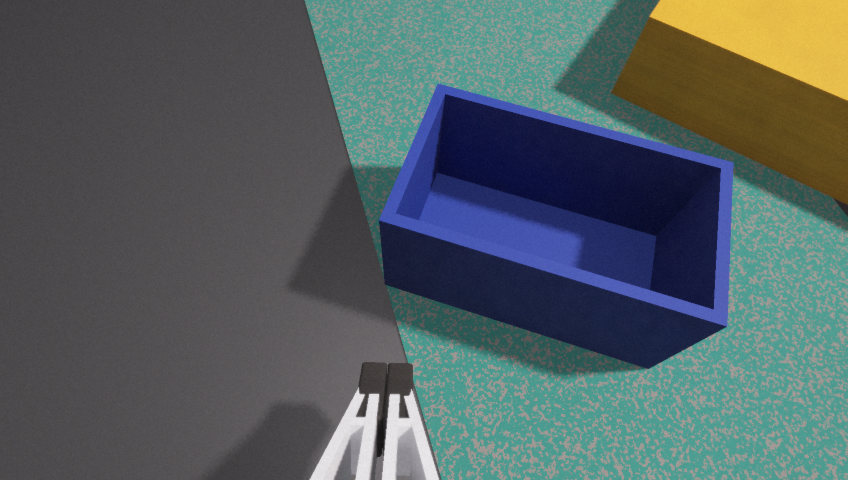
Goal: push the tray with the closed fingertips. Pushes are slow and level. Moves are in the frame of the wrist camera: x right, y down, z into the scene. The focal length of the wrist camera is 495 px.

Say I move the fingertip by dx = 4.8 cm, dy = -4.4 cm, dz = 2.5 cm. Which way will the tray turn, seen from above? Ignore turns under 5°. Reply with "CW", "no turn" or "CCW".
no turn

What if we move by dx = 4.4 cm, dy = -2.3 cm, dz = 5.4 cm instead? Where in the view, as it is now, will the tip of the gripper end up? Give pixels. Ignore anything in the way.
[509, 283]

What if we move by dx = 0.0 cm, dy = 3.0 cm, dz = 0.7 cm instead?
[389, 476]

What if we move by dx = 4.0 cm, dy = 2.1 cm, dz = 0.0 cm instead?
[529, 454]

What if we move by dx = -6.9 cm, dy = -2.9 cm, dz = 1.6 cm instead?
[172, 275]
